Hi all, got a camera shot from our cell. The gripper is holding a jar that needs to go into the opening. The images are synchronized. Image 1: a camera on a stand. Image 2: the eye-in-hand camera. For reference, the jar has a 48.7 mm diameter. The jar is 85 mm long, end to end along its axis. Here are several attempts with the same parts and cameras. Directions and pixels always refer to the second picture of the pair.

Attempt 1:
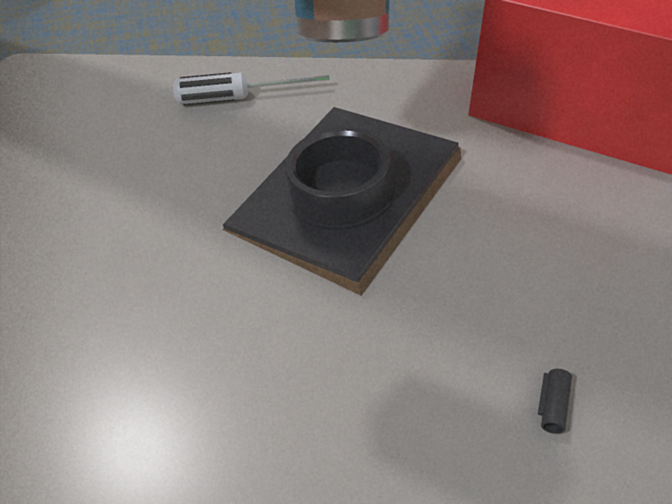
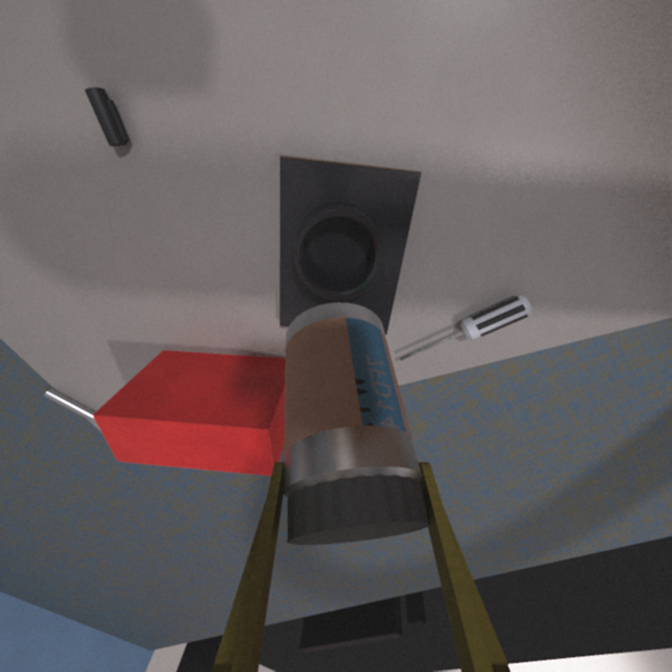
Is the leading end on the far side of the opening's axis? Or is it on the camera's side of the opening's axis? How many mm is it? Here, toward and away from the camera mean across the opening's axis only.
far side, 17.5 mm

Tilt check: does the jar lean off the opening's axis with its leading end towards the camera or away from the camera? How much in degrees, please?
towards, 20°

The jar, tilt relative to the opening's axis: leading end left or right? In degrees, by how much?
left, 5°

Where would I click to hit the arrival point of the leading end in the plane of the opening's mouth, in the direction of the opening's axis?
[334, 282]

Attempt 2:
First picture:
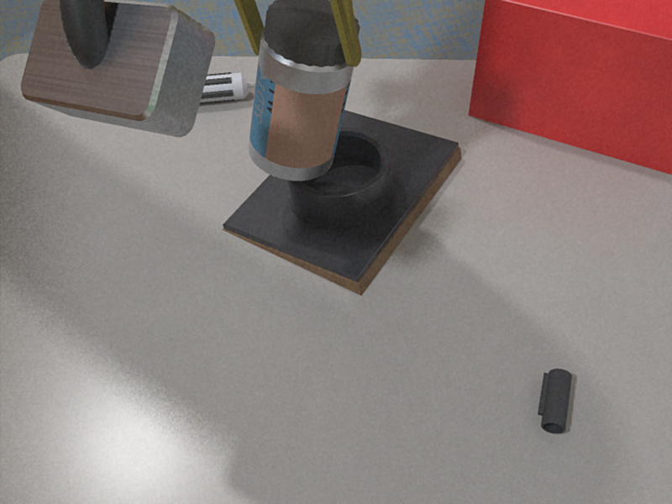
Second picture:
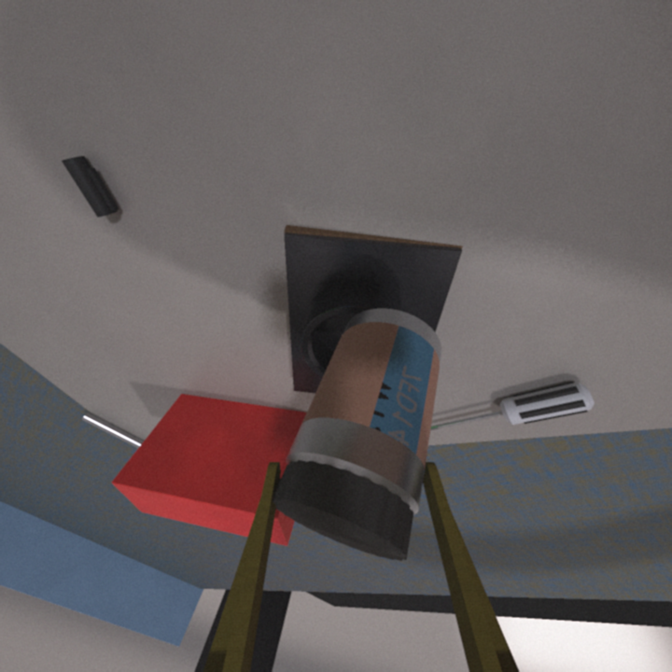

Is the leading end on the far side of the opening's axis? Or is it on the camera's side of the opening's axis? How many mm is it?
camera's side, 17.7 mm

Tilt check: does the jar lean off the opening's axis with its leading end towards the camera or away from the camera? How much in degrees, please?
towards, 9°

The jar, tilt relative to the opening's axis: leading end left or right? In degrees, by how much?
right, 14°

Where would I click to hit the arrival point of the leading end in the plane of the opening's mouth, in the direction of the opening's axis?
[390, 327]

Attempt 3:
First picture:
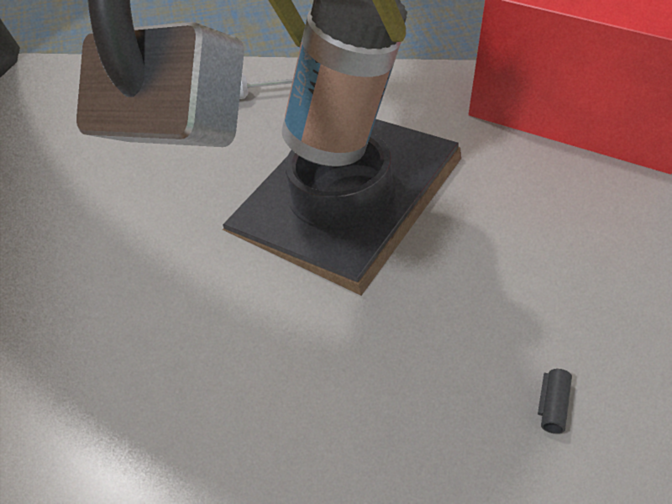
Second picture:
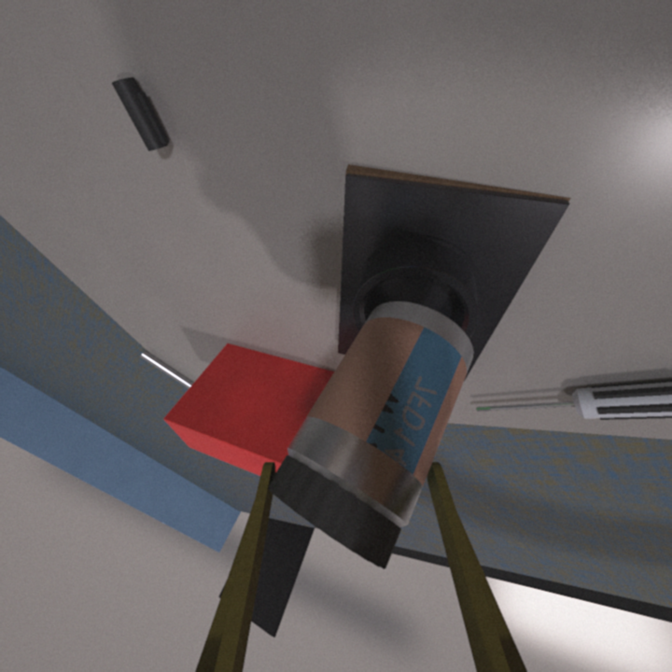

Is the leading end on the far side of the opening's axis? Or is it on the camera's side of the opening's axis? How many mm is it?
camera's side, 5.5 mm

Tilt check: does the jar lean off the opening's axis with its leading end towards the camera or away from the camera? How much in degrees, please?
towards, 11°

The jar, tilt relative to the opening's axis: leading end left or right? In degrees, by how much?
right, 17°

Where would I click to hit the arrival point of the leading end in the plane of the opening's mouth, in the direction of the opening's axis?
[421, 311]

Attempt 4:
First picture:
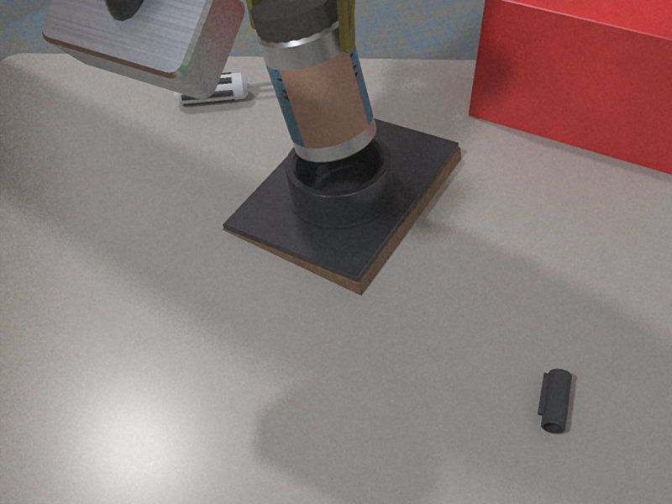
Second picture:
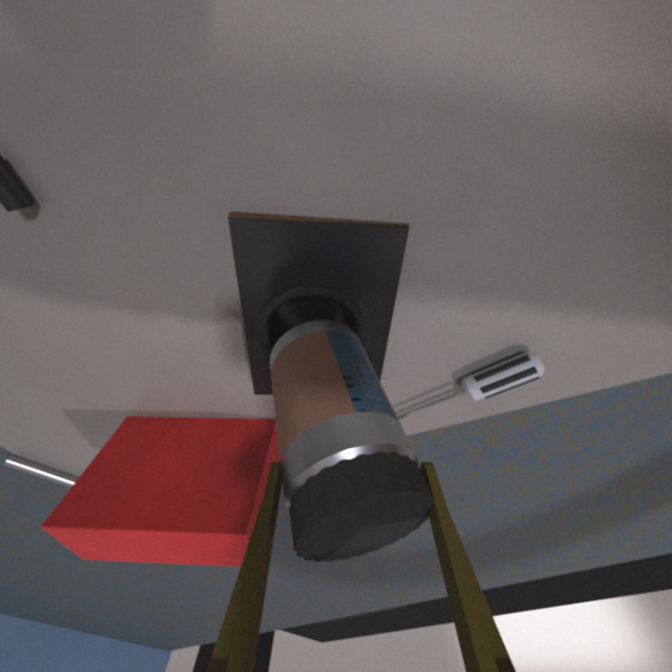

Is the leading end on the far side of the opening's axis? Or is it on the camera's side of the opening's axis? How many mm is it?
far side, 3.5 mm

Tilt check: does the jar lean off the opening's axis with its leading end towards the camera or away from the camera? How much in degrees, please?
towards, 2°

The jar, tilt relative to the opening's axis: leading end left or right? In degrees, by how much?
left, 11°

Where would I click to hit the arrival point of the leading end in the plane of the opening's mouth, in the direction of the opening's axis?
[316, 343]
